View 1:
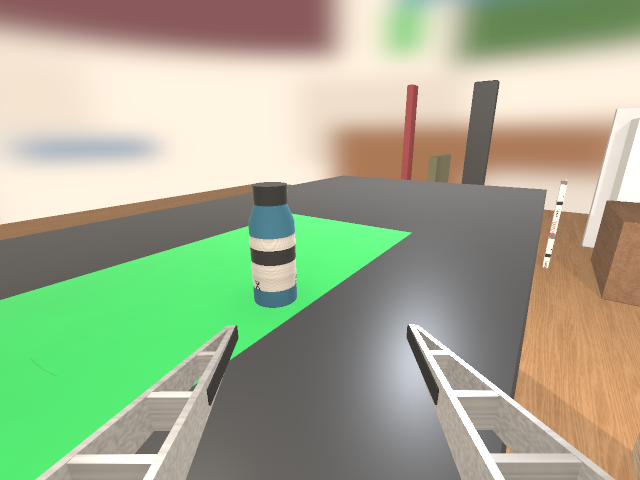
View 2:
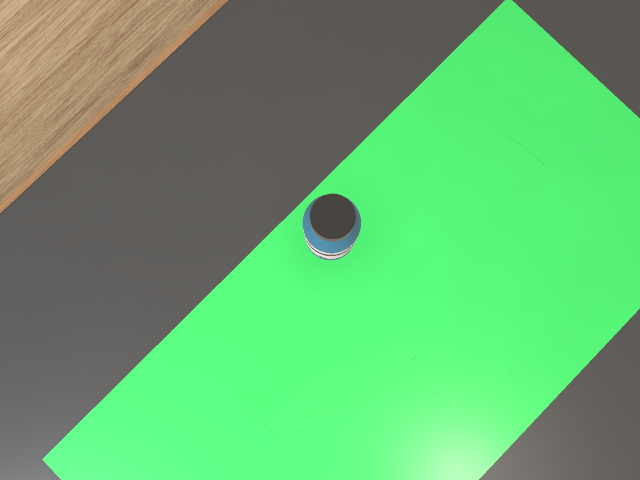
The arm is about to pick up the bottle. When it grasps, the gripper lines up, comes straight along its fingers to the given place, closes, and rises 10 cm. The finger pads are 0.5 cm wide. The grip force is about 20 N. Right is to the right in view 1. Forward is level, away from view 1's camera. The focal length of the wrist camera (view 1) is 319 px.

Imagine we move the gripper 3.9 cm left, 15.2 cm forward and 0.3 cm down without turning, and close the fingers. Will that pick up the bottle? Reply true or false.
true
